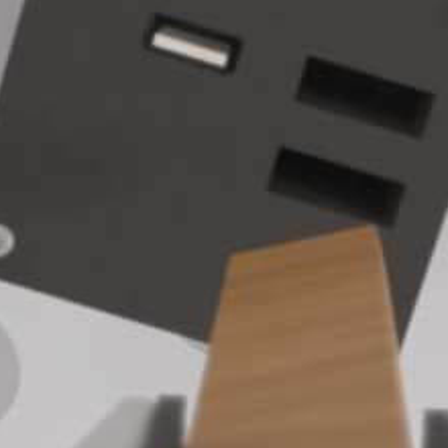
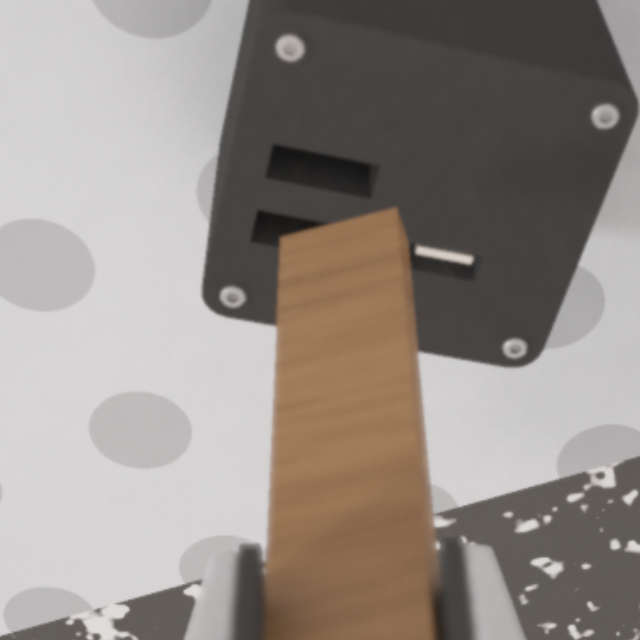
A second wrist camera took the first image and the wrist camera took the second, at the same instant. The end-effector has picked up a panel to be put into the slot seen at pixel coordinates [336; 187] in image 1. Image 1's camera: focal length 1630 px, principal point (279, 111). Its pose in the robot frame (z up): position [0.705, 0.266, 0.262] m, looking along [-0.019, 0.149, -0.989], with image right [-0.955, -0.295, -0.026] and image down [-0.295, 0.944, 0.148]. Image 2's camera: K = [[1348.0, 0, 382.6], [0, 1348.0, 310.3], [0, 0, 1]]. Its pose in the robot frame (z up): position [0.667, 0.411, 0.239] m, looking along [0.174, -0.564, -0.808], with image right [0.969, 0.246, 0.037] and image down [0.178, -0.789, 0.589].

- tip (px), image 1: (308, 264)
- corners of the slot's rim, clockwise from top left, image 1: (279, 144), (407, 184), (392, 229), (265, 190)
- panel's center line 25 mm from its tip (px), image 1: (306, 324)
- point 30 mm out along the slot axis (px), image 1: (338, 238)
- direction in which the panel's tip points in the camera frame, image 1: [0.03, -0.15, 0.99]
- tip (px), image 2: (344, 238)
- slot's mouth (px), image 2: (322, 171)
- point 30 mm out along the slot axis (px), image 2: (322, 278)
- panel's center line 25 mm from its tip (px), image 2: (346, 345)
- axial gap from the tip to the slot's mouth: 26 mm
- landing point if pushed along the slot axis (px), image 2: (342, 148)
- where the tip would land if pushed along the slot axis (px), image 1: (310, 216)
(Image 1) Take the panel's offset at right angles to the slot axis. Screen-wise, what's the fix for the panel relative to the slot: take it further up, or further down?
Take it further up on the screen.
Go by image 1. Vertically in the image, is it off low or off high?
Low
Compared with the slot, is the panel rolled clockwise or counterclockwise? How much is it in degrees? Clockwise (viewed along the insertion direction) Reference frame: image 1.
30° counterclockwise
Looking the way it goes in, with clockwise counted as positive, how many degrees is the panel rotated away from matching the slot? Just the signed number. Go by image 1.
-30
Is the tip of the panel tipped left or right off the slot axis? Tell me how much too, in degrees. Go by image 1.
0°
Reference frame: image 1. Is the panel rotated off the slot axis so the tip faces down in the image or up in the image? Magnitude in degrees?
0°
